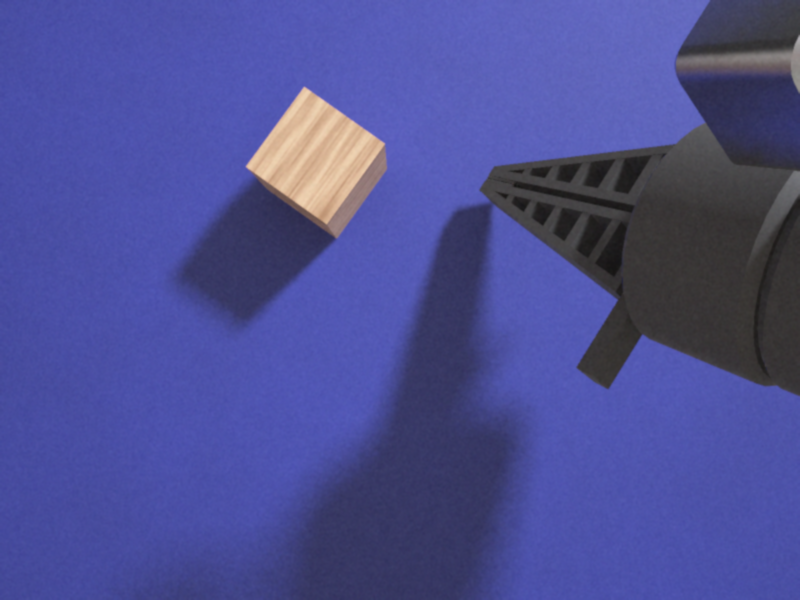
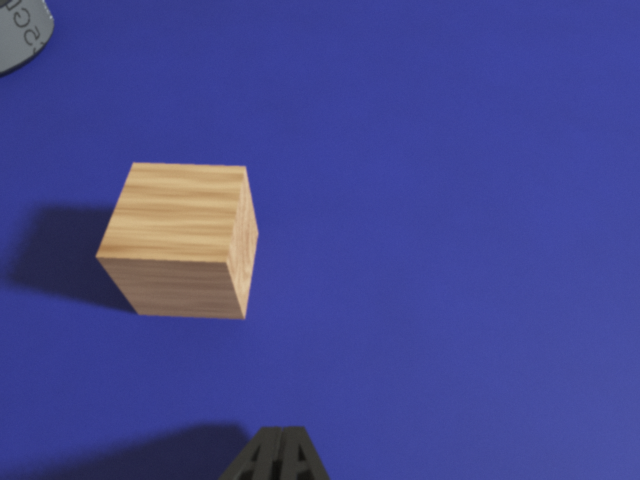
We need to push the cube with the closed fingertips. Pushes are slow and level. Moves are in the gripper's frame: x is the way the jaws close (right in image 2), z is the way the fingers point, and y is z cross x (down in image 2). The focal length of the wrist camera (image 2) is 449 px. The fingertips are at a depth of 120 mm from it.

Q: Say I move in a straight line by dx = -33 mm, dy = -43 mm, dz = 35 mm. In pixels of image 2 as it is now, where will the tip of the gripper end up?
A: [191, 271]

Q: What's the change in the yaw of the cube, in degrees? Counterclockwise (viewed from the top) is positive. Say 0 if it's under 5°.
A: 0
